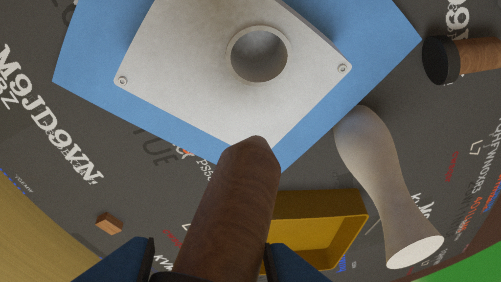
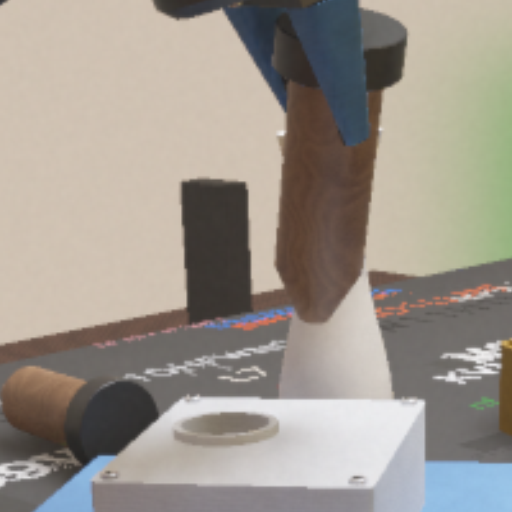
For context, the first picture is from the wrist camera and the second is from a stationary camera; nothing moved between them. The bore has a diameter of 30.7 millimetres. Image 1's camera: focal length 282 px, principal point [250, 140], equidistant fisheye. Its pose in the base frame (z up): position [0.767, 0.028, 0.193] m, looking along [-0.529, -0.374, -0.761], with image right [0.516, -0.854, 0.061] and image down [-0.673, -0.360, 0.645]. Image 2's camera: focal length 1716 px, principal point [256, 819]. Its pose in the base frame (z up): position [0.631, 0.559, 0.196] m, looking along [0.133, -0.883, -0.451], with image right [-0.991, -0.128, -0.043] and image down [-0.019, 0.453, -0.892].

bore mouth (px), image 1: [259, 57]
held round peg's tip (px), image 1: [257, 143]
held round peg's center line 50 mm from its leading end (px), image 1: [230, 226]
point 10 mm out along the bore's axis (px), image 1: [261, 65]
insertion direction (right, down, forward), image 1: [-0.06, -0.65, 0.76]
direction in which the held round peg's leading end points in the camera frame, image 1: [0.22, -0.63, 0.75]
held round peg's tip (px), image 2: [313, 316]
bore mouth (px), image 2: [225, 423]
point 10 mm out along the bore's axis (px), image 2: [224, 393]
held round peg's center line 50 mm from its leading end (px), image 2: [328, 168]
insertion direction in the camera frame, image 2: [0.04, 0.89, 0.45]
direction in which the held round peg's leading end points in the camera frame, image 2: [-0.07, 0.74, 0.66]
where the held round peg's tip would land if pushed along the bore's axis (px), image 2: [316, 411]
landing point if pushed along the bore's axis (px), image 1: [253, 108]

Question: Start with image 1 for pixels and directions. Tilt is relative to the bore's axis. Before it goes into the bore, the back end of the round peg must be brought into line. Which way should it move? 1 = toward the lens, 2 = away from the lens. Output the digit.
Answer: 2

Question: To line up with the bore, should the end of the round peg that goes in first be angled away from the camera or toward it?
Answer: toward

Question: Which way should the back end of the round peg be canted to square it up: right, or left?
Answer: It should be canted right.

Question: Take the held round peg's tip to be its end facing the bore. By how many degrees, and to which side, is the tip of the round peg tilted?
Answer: 16° to the right

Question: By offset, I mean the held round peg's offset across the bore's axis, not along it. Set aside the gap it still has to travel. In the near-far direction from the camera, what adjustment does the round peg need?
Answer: Move it nearer the camera.

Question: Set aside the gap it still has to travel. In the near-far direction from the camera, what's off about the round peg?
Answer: It's too far from the camera.

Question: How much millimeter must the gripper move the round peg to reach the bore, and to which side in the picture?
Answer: 8.0 mm to the right

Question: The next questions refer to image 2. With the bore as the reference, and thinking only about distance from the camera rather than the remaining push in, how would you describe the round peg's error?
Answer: Further from the camera than the target

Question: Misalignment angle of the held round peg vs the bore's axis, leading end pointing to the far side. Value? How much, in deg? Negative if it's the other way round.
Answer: +15

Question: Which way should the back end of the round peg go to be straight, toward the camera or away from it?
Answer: Away from the camera, by 15°.

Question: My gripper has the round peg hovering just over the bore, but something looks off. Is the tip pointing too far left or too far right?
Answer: Too far left.

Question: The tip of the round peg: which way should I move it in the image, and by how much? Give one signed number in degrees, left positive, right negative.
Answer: -6°
